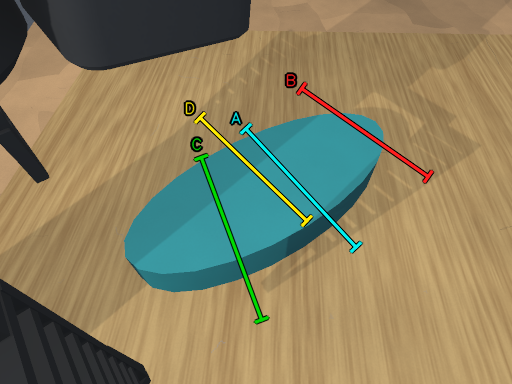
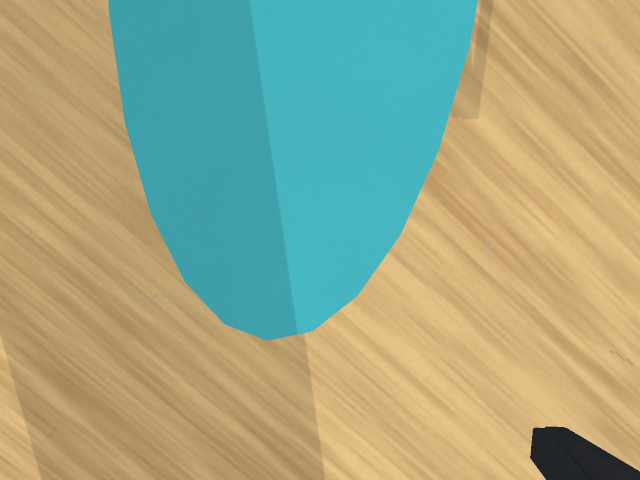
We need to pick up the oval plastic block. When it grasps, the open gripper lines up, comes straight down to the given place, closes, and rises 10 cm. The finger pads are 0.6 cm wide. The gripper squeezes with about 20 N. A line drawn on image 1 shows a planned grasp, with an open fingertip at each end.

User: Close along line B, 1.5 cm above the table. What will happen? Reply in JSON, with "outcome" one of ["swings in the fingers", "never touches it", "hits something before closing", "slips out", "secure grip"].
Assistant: {"outcome": "slips out"}
